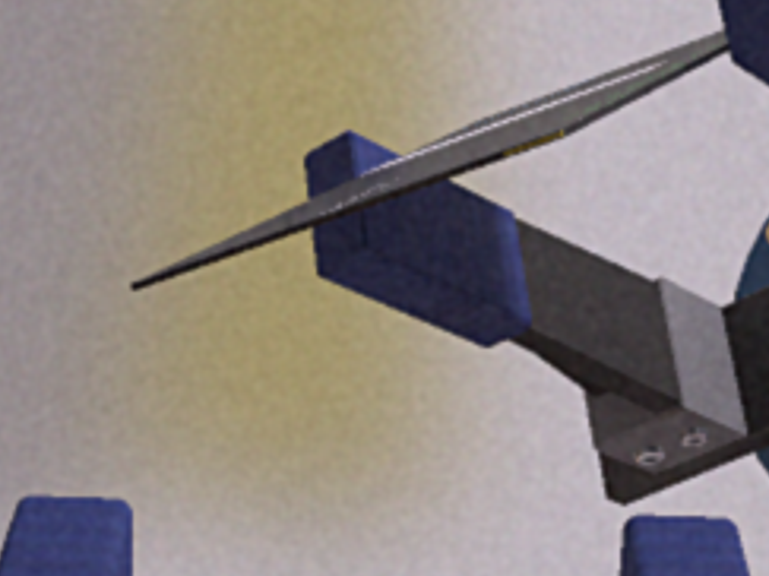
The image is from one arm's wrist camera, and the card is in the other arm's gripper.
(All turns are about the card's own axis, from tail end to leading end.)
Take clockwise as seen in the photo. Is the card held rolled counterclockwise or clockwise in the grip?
clockwise

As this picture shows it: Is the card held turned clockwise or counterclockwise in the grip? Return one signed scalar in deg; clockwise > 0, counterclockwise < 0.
7

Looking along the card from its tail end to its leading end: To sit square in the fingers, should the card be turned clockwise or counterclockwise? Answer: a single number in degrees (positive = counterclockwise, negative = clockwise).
-7

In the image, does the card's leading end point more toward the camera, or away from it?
toward
